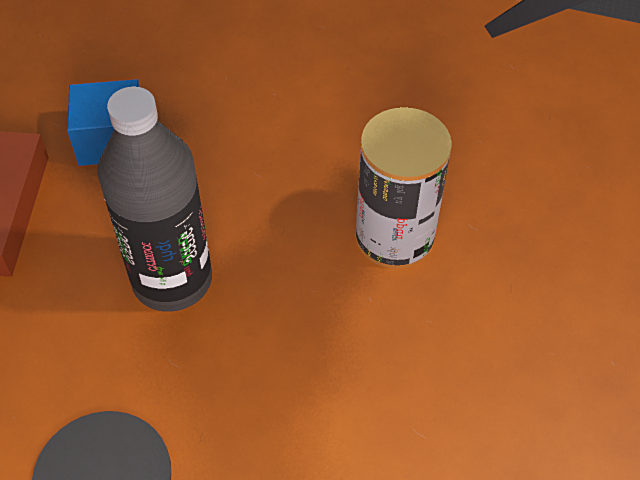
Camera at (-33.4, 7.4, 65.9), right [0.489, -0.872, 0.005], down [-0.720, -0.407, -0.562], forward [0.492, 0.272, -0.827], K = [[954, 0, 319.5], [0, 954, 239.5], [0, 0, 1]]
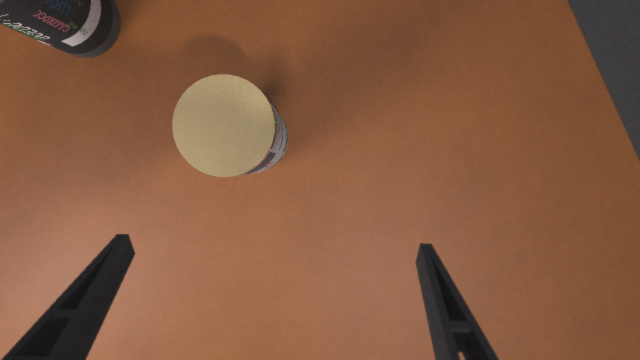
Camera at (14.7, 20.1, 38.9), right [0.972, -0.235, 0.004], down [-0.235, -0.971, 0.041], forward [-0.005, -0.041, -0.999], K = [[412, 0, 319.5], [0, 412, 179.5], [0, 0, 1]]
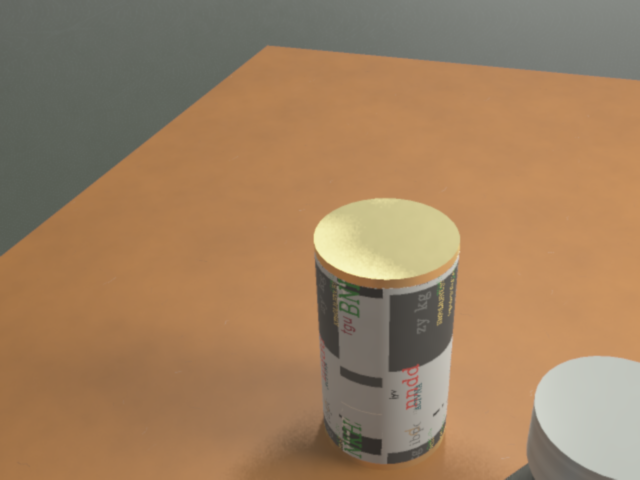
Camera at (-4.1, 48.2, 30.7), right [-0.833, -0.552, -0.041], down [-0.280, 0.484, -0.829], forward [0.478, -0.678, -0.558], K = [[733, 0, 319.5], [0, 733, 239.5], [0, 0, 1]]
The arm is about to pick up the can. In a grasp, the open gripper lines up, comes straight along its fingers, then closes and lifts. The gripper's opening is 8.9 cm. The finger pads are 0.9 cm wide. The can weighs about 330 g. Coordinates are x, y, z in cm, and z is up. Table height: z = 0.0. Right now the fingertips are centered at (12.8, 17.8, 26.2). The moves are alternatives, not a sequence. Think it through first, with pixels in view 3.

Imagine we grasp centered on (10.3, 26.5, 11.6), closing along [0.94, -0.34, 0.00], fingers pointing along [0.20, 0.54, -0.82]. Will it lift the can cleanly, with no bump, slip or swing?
Open fingertips: (280, 228) and (403, 322)
Their height above the table: 11.6 cm
Way in: clear.
The fingers overlap it by 1.1 cm from their tips.
They meet a corner or a slope.
That's too steep for friction to hold.
Answer: No.

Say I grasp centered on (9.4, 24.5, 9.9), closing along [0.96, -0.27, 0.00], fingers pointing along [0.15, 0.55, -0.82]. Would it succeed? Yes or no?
Open fingertips: (314, 245) and (450, 329)
Their height above the table: 9.9 cm
Way in: clear.
The fingers overlap it by 3.1 cm from their tips.
Width at the pads: 6.5 cm
Once gripped, the pads press on it head-on.
Weight: about 330 g
Center of mass: (385, 336)
The pads can hold that.
Answer: Yes

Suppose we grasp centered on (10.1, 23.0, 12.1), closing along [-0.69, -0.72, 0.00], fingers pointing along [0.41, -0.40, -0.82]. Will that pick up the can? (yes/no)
Open fingertips: (287, 239) and (470, 210)
Their height above the table: 12.1 cm
Way in: clear.
The fingers overlap it by 0.4 cm from their tips.
Width at the pads: 6.4 cm
Once gripped, the pads press on it about 10° from head-on.
Weight: about 330 g
Center of mass: (385, 336)
The pads can hold that.
Answer: yes

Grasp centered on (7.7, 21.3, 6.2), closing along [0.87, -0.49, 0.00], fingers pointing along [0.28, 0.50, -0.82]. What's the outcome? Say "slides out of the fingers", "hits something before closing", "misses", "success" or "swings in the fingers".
Open fingertips: (391, 274) and (491, 372)
Their height above the table: 6.2 cm
Way in: clear.
The fingers overlap it by 1.2 cm from their tips.
They meet a corner or a slope.
That's too steep for friction to hold.
Answer: slides out of the fingers
